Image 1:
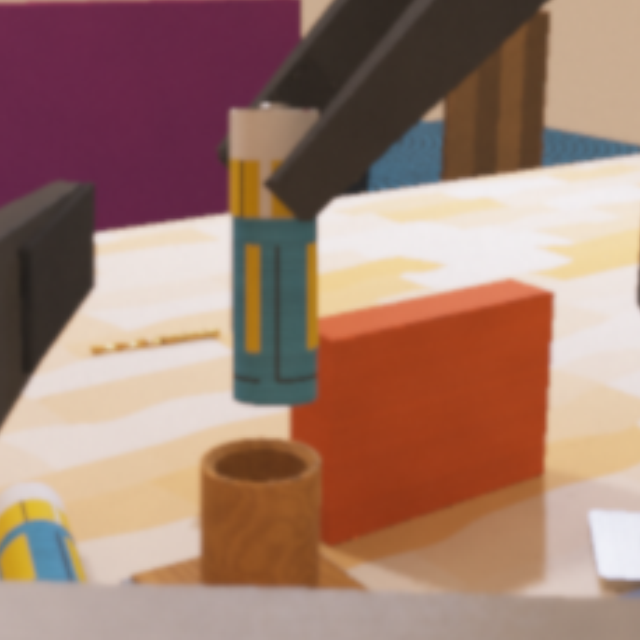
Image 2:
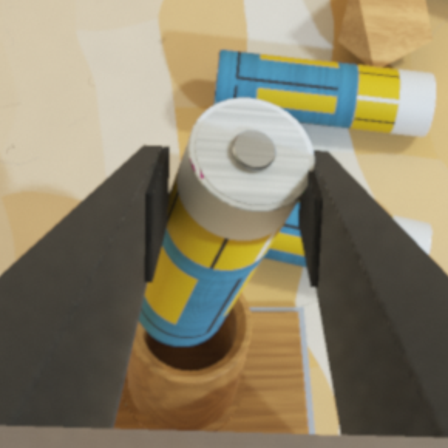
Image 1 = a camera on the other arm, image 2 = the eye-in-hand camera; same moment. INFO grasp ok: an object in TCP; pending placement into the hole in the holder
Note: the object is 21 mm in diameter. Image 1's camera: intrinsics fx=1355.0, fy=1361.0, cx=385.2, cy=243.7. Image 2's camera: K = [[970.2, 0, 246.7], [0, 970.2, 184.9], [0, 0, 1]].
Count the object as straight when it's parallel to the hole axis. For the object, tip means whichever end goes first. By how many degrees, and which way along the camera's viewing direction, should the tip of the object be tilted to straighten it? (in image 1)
8° away from the camera
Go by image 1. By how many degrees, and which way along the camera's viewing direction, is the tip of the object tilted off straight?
8° toward the camera
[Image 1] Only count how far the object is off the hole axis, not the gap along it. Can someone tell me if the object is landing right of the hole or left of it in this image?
It's landing right of it.
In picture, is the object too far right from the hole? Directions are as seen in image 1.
Yes
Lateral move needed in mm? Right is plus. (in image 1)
-3.3 mm
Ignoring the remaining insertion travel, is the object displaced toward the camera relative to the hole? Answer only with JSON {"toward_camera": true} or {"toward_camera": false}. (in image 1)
{"toward_camera": true}
